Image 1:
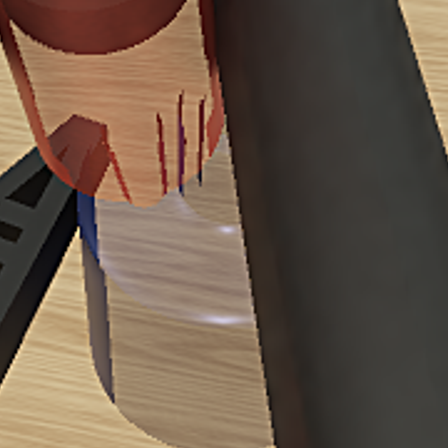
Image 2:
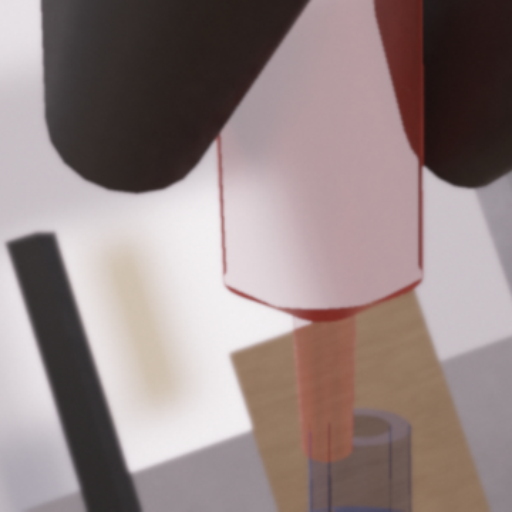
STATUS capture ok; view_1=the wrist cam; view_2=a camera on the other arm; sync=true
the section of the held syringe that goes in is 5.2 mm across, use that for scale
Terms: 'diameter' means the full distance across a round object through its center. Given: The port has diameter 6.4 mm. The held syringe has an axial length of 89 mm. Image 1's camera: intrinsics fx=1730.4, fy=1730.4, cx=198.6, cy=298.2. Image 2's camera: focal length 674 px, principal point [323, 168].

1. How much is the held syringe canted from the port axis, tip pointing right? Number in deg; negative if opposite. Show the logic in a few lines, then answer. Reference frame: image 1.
Tip at [144, 186]
20 mm back along its center line: [121, 83]
If it were straight, that would be at [141, 55]
The difference has a component of 18.9 px left
At about 12.5 px/mm, that's 18.9 / 12.5 = 1.5 mm
Its back end leans asin(1.5 / 20) = 4° that way, so its tip points right
Answer: +4

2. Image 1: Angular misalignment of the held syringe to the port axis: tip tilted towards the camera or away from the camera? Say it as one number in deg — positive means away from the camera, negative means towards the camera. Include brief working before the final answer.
If it were straight, the held syringe would be seen about 32° from end-on
It's seen about 25° from end-on
Its back end leans 32 - 25 = 7° towards the camera, so its tip points away from the camera
Answer: +7

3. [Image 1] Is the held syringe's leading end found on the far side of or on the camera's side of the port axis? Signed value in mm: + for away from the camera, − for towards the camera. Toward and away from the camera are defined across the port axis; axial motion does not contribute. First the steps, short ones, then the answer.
Image 1: tip at [144, 186], port at [233, 107]
Image 2: tip at [327, 447], port at [359, 425]
Let g be the gap along the axis, d the offset away from image 1's camera, and s the offset to the right in image 1
s ≈ -8.1 mm
In image 1 it looks -7.5 mm out along the axis: 0.56 g + 0.83 d + 0.04 s = -7.5
In image 2 it looks -1.8 mm out along the axis: 0.94 g + 0.31 d + 0.15 s = -1.8
Solving: g = 2.9 mm, d = -10.6 mm
Answer: -10.6
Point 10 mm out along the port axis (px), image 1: [236, 44]
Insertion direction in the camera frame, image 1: [-0.01, 0.47, 0.88]
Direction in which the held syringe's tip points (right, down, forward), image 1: [0.06, 0.35, 0.94]
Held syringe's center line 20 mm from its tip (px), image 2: [321, 211]
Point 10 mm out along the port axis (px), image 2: [358, 327]
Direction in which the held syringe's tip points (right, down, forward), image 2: [0.03, 0.99, 0.13]
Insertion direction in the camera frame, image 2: [0.01, 1.00, -0.02]
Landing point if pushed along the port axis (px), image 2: [327, 482]
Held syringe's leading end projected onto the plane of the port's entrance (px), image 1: [145, 202]
